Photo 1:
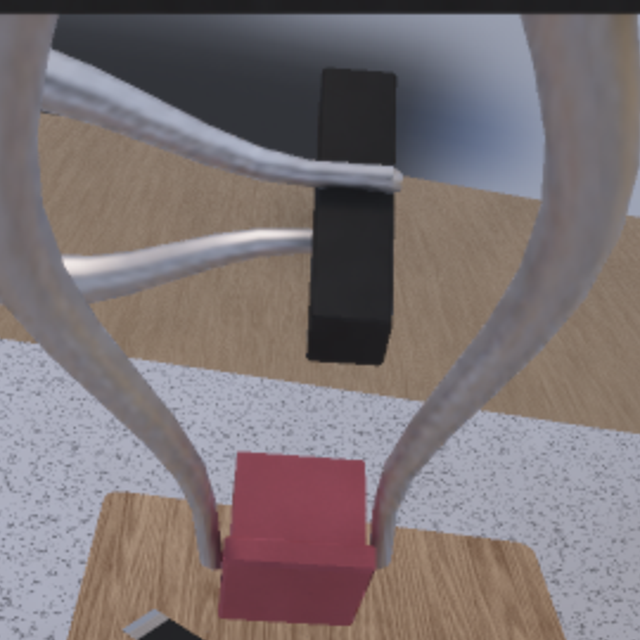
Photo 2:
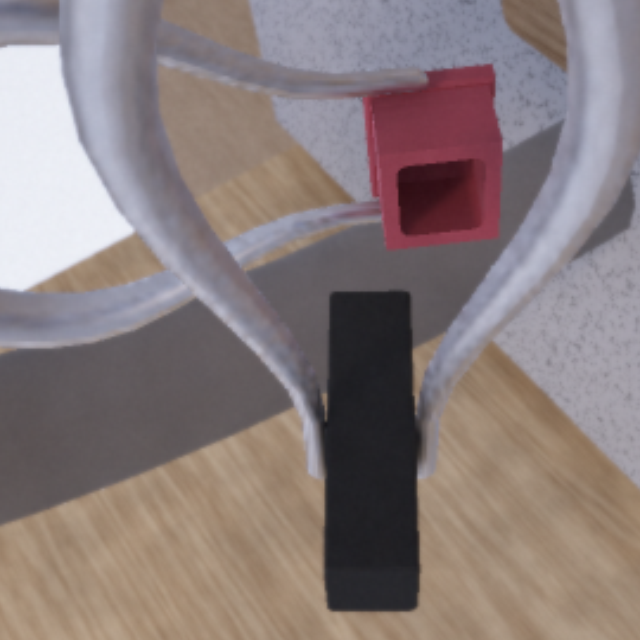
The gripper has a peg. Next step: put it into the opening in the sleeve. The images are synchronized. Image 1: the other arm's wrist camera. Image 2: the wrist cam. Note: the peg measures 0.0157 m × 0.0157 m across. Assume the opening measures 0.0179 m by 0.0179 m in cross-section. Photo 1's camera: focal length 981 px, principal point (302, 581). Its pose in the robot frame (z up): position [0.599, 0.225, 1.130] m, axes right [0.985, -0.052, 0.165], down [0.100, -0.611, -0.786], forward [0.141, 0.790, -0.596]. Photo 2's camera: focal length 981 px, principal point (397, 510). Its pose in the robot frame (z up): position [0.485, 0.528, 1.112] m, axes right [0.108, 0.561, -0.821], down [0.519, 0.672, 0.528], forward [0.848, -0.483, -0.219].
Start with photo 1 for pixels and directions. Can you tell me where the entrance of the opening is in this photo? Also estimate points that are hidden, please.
(294, 487)
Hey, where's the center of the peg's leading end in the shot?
(348, 343)
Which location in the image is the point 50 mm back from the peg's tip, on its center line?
(354, 139)
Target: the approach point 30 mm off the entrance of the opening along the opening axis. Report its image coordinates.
(297, 364)
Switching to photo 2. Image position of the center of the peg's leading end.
(370, 317)
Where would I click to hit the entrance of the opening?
(441, 198)
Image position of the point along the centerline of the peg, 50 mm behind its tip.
(371, 533)
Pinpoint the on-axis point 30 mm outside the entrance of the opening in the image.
(461, 303)
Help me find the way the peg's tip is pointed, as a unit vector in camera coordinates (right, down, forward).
[-0.02, -0.85, 0.53]
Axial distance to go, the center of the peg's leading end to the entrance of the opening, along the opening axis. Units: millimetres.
23.1 mm
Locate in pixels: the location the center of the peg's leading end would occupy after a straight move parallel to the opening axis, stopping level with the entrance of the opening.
(361, 238)
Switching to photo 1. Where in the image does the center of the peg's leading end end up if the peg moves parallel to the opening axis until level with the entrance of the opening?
(348, 444)
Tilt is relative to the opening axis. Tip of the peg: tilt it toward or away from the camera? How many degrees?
Toward, 4.7°
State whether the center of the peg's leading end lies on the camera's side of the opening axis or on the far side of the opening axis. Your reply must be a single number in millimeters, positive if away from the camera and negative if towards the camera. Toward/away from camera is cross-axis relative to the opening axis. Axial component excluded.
-16.2
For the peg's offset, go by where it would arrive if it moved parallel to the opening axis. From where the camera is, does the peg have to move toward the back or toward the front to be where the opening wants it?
back
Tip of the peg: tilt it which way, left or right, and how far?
1.6° to the right
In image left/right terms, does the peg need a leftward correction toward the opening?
Yes
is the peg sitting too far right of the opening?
yes
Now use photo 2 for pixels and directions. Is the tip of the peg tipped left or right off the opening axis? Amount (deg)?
right, 4.9°
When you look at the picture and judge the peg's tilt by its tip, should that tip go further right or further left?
The tip should go further left.
